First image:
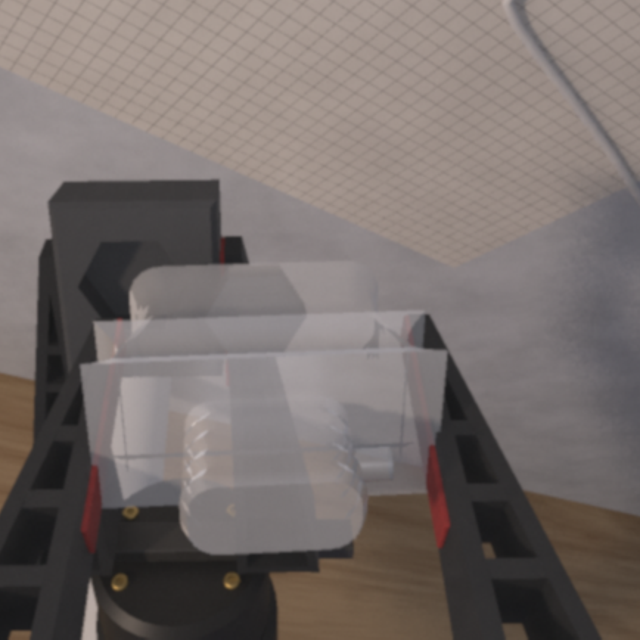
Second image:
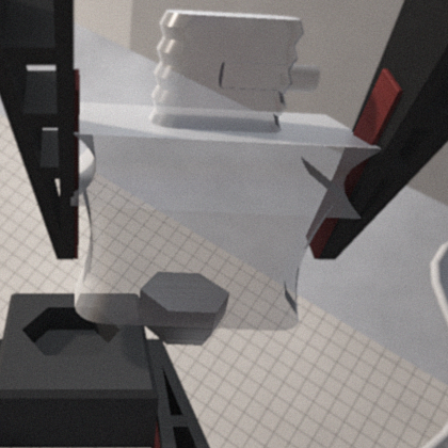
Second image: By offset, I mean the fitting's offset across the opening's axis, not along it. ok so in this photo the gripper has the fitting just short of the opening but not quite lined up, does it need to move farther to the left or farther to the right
farther to the left

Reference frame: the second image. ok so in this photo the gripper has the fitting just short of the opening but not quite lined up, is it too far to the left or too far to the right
too far to the right

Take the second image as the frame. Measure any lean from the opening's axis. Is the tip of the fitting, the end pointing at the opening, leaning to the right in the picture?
No
